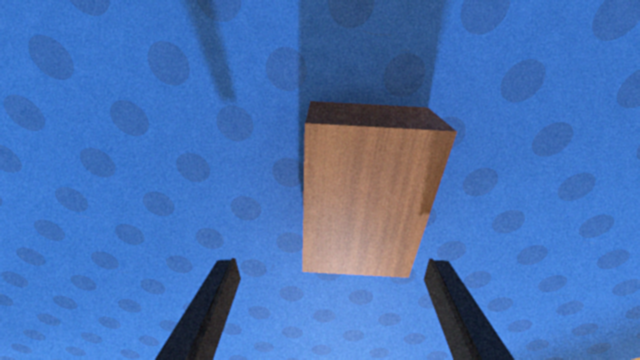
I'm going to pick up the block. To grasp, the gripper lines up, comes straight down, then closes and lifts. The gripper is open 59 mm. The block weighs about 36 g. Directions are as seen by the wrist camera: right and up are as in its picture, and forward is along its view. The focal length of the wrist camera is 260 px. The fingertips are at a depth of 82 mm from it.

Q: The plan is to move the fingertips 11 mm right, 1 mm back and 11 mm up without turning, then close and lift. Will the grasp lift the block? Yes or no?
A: No

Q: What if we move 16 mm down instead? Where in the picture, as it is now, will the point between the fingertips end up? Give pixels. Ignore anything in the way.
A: (330, 319)

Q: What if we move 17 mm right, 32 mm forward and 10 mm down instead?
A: (367, 267)

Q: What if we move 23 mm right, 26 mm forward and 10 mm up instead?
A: (382, 221)

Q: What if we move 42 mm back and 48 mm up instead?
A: (342, 49)

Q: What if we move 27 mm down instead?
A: (330, 353)

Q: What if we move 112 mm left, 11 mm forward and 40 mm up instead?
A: (18, 145)

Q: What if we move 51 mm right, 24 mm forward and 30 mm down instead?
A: (454, 321)
